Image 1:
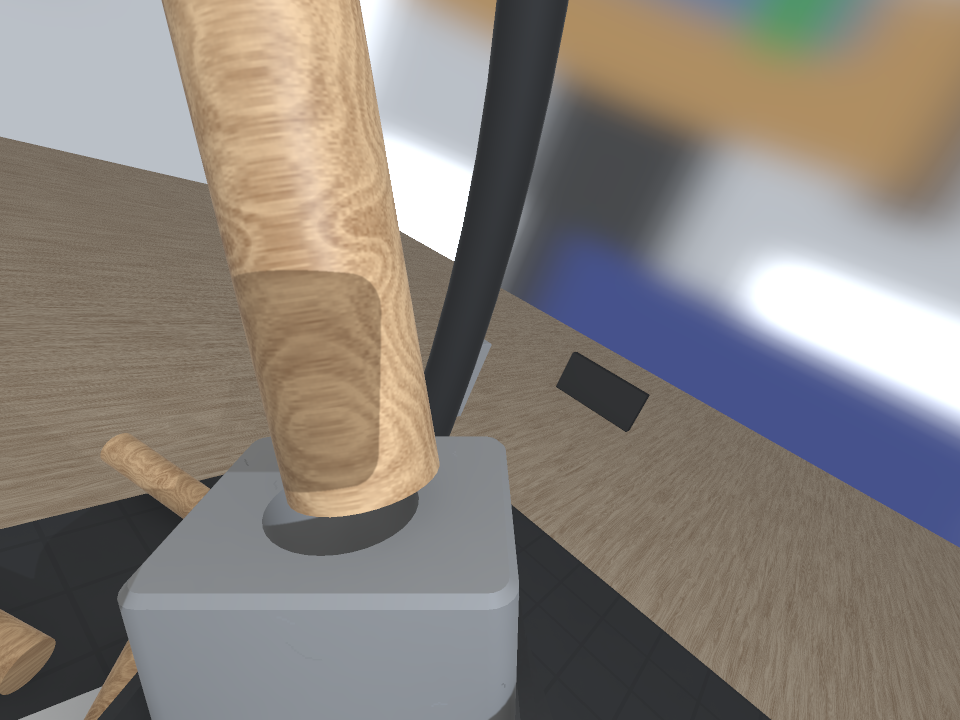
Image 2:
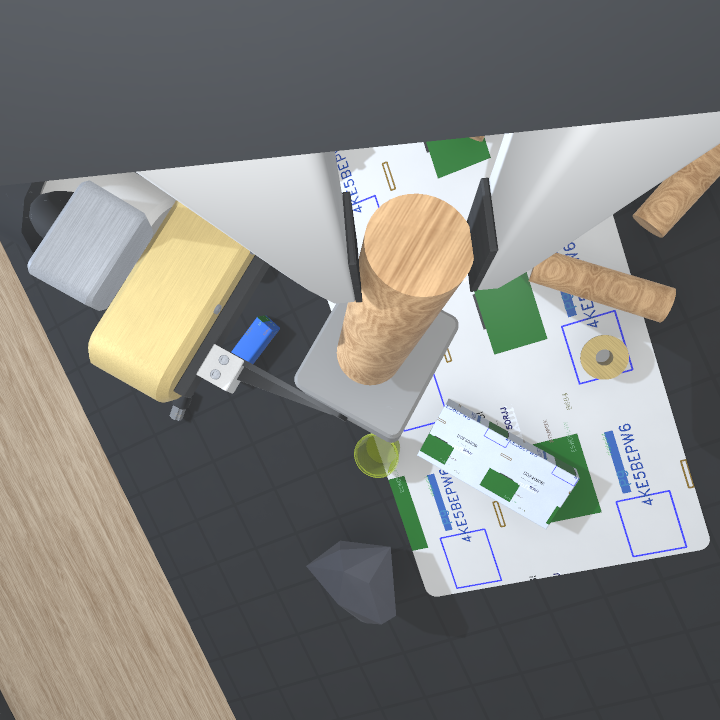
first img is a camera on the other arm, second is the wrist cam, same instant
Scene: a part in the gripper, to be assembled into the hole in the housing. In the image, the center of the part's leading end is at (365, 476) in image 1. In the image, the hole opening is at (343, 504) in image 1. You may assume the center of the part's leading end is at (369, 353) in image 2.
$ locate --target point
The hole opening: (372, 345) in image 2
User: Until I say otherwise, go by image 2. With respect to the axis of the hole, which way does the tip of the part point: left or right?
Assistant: left
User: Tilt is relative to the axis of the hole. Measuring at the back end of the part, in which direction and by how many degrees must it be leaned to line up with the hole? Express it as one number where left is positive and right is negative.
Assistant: +9°
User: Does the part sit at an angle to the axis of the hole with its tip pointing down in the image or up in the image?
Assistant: down
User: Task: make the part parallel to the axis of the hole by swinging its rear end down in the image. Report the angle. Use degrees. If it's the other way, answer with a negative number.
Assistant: 4
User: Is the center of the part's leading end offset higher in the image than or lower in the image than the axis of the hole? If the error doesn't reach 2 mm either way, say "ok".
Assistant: lower
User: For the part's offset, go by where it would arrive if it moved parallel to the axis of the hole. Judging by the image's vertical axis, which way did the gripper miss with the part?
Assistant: Down
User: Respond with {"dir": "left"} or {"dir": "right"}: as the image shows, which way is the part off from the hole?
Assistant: {"dir": "left"}
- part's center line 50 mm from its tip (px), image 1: (309, 210)
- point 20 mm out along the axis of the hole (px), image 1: (333, 410)
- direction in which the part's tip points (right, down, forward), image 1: [0.14, 0.96, 0.22]
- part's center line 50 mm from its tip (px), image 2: (386, 316)
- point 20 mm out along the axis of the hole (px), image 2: (371, 336)
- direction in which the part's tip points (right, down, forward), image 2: [-0.10, 0.25, 0.96]
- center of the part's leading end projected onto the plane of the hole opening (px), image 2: (369, 355)
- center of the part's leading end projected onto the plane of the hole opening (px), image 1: (367, 501)
